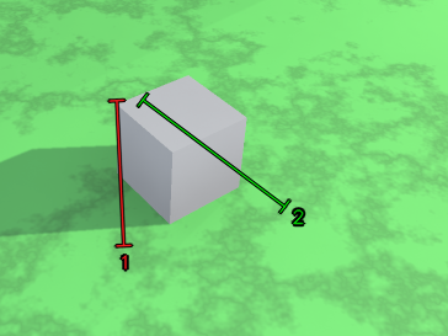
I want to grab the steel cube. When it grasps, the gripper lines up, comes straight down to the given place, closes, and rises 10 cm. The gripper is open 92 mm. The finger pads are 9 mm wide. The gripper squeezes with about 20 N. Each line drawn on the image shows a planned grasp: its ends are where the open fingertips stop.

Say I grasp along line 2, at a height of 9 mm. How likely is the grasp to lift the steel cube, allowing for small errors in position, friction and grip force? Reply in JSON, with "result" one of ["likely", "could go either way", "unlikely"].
{"result": "likely"}
